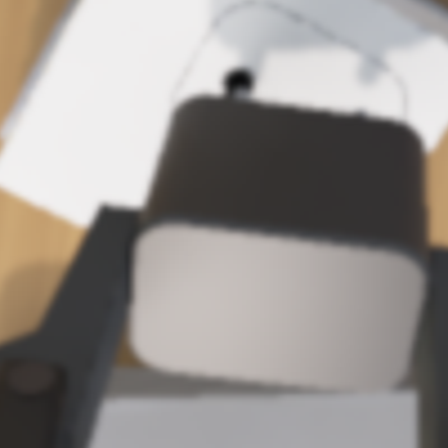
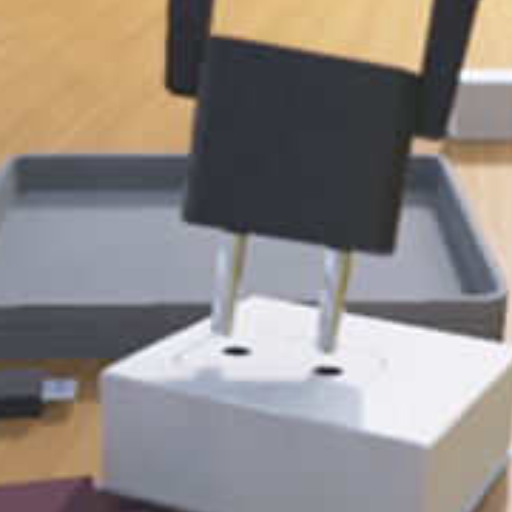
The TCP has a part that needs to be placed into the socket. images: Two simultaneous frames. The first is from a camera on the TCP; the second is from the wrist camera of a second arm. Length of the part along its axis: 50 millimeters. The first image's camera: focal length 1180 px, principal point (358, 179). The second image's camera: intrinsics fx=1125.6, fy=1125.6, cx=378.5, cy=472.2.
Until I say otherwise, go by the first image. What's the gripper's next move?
Swing the part's tail end 9 degrees right and 11 degrees toward the camera, pivoting on its tip. Twist it 24 degrees clockwise, as seen from its tail end. Shift the part 2.0 mm left and 1.2 mm away from the camera. Then push it straight in.

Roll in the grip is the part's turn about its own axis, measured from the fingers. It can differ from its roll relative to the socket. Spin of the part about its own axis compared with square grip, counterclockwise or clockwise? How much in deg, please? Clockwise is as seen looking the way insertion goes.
0 degrees
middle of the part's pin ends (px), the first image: (301, 109)
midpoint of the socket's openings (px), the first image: (289, 110)
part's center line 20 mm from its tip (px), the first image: (292, 180)
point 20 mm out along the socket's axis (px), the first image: (295, 155)
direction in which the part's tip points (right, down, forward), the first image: [0.03, -0.57, 0.82]
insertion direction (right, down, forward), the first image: [-0.10, -0.38, 0.92]
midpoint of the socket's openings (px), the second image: (282, 360)
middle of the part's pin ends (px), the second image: (273, 344)
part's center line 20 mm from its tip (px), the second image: (289, 234)
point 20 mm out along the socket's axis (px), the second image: (286, 254)
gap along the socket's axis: 3.6 mm
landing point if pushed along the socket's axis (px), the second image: (272, 363)
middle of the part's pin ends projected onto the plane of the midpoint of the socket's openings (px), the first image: (300, 101)
